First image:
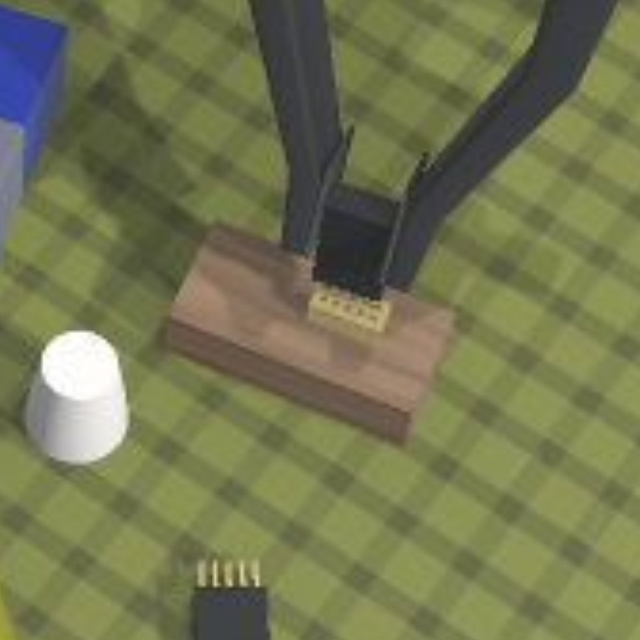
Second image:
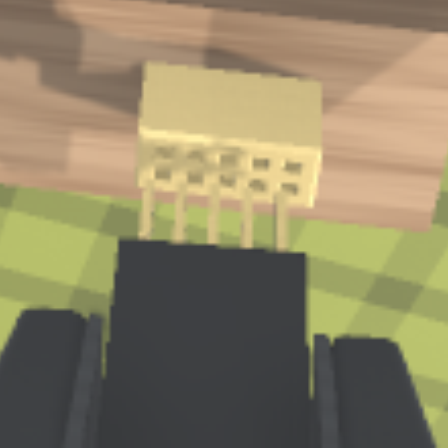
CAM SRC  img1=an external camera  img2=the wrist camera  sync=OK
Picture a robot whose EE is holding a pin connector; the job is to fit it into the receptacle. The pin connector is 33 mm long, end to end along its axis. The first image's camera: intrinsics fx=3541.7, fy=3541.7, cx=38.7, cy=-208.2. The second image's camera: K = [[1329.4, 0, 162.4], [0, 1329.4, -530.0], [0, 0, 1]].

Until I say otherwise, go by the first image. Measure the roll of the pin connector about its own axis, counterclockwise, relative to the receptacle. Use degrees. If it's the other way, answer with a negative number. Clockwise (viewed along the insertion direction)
3
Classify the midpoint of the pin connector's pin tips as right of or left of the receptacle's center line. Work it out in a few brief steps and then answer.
Tip at (347, 294), receptacle at (350, 302)
Gap along the axis ≈ 2.3 mm
Pushed straight in, it lands at (346, 300)
Its miss has a component of 4.3 px left
Scale that way ≈ 5.2 px/mm
Offset = 4.3 / 5.2 = 0.8 mm
Answer: Left
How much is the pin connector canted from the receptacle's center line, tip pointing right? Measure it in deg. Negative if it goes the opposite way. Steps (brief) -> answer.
Tip at (347, 294)
30 mm back along its center line: (362, 212)
If it were straight, that would be at (362, 212)
The difference has a component of 0.0 px right
At about 5.4 px/mm, that's 0.0 / 5.4 = 0.0 mm
Its back end leans asin(0.0 / 30) = 0° that way
Answer: 0
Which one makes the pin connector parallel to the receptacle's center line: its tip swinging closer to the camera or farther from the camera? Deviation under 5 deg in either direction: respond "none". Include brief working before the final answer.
Tip at (347, 294)
30 mm back along its center line: (362, 212)
If it were straight, that would be at (362, 212)
The difference has a component of 0.0 px farther from the camera
At about 4.55 px/mm, that's 0.0 / 4.55 = 0.0 mm
Its back end leans asin(0.0 / 30) = 0° that way
Answer: none
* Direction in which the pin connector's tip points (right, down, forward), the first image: [-0.02, 0.62, 0.78]
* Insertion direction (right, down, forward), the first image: [-0.02, 0.62, 0.78]
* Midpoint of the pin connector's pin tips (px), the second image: (214, 197)
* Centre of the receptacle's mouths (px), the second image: (226, 172)
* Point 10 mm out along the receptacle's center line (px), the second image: (221, 297)
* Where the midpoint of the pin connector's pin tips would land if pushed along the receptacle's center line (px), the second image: (215, 171)
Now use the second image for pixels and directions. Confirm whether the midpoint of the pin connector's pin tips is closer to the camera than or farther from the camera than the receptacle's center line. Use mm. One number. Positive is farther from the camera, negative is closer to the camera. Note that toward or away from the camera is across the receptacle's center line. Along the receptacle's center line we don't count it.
0.0
